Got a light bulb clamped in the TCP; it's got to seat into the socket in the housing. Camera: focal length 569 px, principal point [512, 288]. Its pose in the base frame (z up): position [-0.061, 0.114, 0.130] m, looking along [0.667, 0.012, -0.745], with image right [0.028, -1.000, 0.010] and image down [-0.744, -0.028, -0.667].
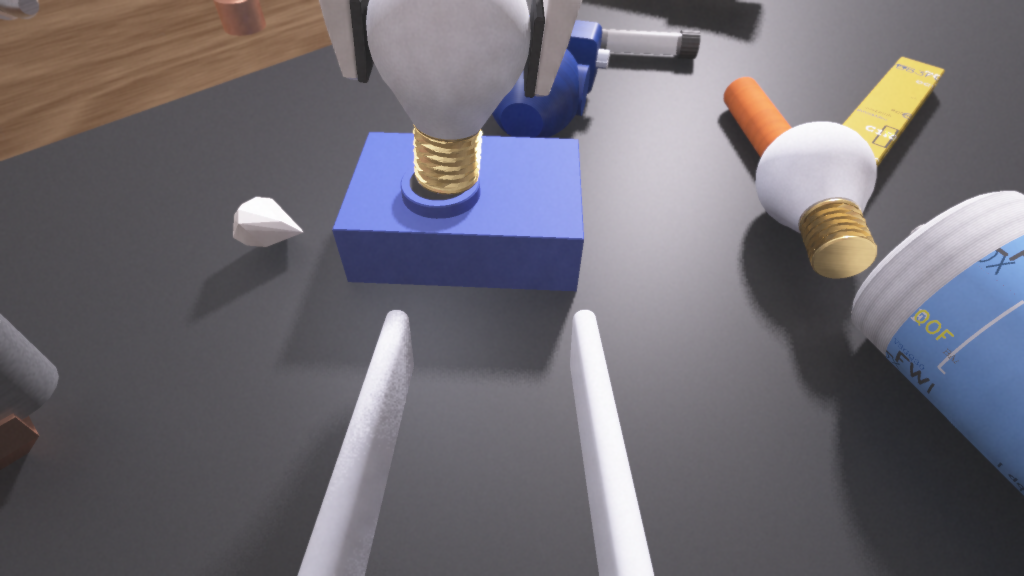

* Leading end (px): [446, 176]
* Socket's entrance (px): [440, 180]
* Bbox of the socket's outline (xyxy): [409, 162, 470, 200]
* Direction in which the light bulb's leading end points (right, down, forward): [-0.10, 0.66, 0.75]

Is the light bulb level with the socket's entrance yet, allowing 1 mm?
No
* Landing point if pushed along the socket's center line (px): [450, 210]

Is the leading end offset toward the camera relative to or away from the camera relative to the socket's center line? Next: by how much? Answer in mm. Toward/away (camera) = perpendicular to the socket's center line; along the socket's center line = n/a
Toward, 14 mm

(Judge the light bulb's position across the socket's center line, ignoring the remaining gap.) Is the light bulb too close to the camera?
Yes.

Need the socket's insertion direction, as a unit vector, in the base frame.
[0.00, 0.00, -1.00]

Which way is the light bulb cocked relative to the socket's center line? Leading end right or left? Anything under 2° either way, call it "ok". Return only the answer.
Left

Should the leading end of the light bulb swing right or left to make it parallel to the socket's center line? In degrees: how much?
Right, 5°

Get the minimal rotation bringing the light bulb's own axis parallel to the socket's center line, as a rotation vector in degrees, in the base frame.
[-5, 0, 0]

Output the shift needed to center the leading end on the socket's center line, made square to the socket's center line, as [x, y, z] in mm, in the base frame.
[13.1, 4.2, 0.0]

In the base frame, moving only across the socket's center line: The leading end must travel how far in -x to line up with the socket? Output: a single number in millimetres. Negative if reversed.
-13
